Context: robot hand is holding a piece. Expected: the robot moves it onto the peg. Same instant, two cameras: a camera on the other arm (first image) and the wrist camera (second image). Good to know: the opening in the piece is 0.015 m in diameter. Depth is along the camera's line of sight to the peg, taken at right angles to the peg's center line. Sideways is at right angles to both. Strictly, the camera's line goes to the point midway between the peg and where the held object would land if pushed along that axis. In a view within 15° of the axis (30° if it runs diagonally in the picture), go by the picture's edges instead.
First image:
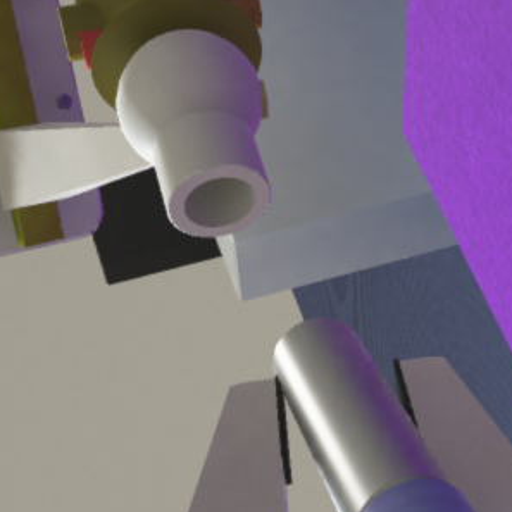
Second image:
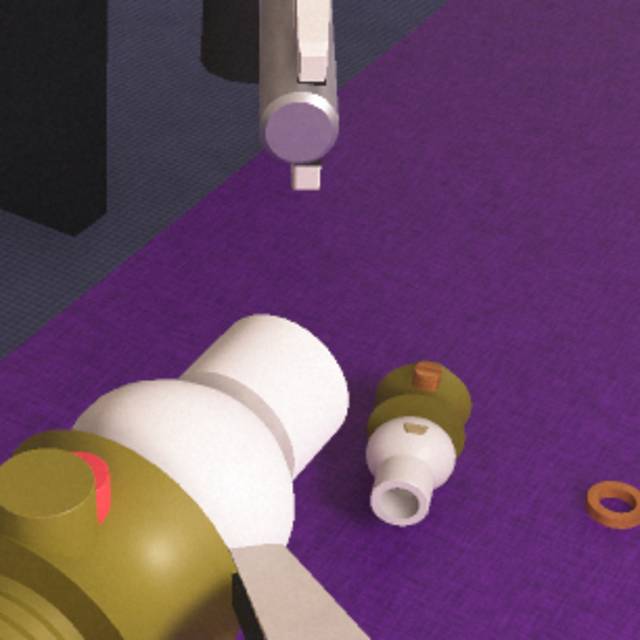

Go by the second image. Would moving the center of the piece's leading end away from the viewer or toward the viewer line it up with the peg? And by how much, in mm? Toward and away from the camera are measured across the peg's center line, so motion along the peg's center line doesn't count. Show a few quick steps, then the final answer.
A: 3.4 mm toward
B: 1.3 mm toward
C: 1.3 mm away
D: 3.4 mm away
The second image: leading end at (283, 378), peg at (298, 132)
The first image: leading end at (220, 202), peg at (316, 357)
Let g be the gap along the axis, d the offset away from the second image's camera, and s the offset to the right in the second image
s ≈ -3.1 mm
In the second image it looks 34.5 mm out along the axis: 0.5 g + 0.86 d + 0.01 s = 34.5
In the first image it looks 37.4 mm out along the axis: 0.45 g - 0.33 d - 0.83 s = 37.4
Solving: g = 74.9 mm, d = -3.4 mm
Answer: D
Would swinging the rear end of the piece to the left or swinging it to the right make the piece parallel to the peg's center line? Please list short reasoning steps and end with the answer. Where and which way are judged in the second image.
Leading end at (283, 378)
50 mm back along its center line: (86, 586)
If it were straight, that would be at (286, 631)
The difference has a component of 201.5 px to the left
At about 7.85 px/mm, that's 201.5 / 7.85 = 25.7 mm
Its rear end leans asin(25.7 / 50) = 31° that way, so its leading end points to the right
Answer: Right
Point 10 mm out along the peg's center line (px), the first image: (303, 333)
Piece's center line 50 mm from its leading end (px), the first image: (171, 38)
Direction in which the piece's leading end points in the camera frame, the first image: [0.30, 0.82, -0.49]
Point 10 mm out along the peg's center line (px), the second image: (299, 162)
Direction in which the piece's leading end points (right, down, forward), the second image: [0.56, -0.62, 0.56]
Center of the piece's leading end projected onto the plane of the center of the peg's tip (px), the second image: (281, 115)
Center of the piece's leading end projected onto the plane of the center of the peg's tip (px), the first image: (293, 342)
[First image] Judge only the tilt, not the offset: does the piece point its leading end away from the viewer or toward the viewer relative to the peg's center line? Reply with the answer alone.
Away
